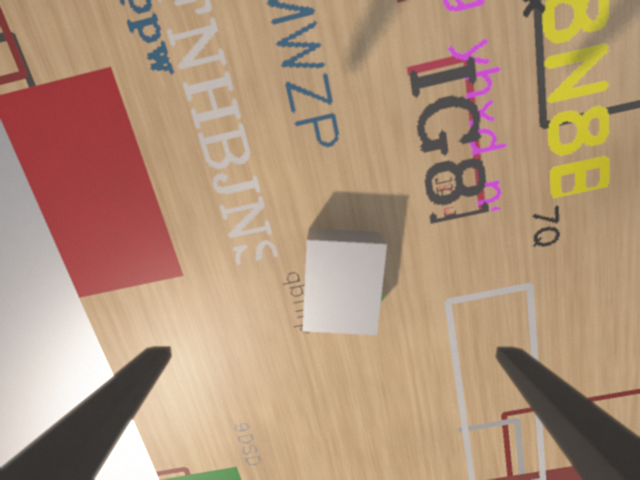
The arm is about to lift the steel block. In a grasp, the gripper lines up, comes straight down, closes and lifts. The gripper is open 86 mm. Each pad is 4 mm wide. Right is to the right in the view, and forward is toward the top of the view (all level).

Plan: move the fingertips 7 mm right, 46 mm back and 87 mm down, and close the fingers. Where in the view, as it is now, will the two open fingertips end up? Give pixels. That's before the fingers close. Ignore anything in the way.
(261, 334) and (421, 335)

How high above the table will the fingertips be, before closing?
11 mm

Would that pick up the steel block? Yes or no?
No

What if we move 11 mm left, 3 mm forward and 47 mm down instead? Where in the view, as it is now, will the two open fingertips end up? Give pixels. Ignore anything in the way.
(192, 276) and (412, 276)

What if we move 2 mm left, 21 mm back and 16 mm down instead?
(193, 379) and (456, 380)

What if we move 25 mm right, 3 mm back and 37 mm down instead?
(282, 303) and (517, 303)

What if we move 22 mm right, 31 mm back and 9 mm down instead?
(264, 420) and (539, 422)
